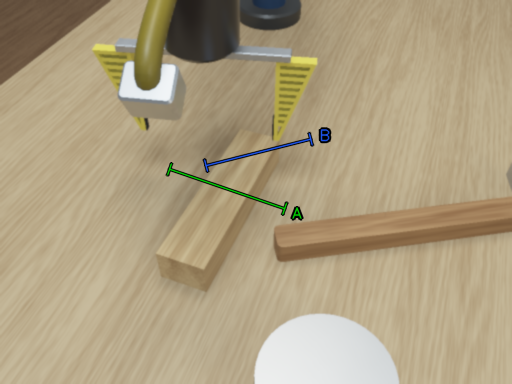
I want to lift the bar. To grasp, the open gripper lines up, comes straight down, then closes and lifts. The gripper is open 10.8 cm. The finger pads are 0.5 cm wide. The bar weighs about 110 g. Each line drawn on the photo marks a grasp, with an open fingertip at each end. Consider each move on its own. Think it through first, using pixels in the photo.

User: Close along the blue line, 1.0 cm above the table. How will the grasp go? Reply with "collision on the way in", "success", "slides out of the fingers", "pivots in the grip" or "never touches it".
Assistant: Open fingertips: (206, 165) and (310, 139)
Way in: clear.
The fingers overlap it by 1.9 cm from their tips.
They meet a corner or a slope.
That's too steep for friction to hold.
Answer: slides out of the fingers

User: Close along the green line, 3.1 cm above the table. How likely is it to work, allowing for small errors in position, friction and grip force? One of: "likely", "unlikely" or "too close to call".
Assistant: Open fingertips: (169, 169) and (284, 208)
Way in: clear.
Between the pads: nothing. They close 0.2 cm short of it.
Answer: unlikely
